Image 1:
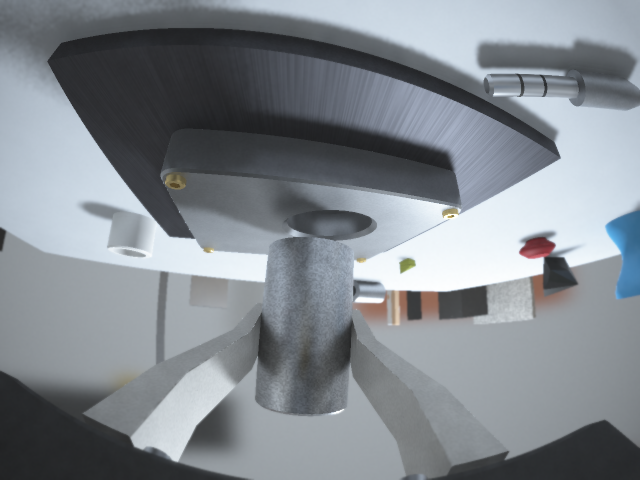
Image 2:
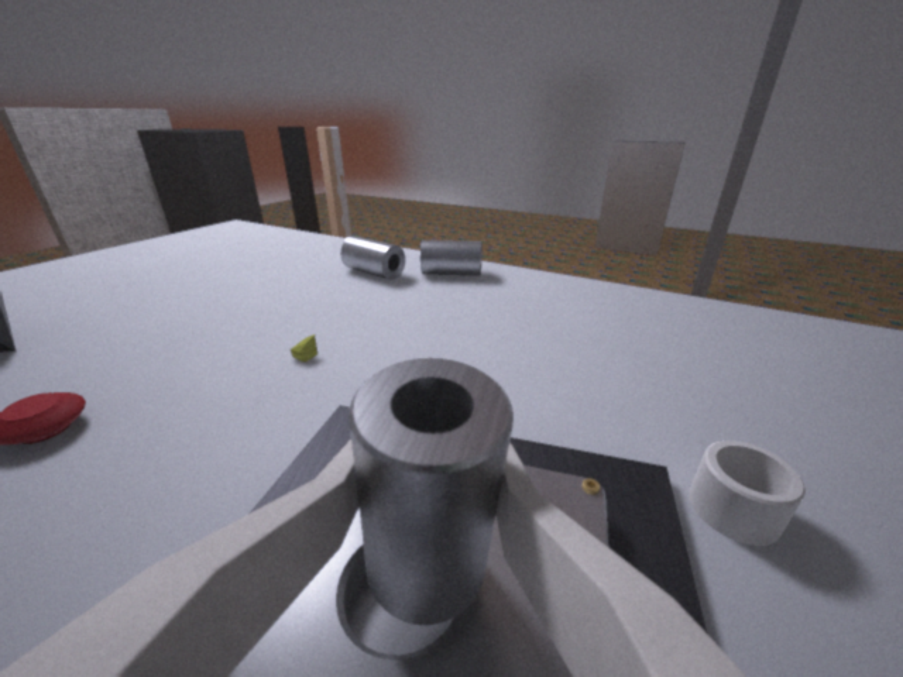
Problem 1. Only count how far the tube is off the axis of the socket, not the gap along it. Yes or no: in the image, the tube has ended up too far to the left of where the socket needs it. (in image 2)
No
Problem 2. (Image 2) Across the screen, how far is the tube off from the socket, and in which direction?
7.7 mm to the right
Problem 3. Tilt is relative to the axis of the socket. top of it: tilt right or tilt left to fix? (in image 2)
left
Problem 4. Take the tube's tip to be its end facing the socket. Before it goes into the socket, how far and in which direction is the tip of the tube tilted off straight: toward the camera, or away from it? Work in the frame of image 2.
5° away from the camera
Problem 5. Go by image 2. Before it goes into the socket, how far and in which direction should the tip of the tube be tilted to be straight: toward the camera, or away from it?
5° toward the camera
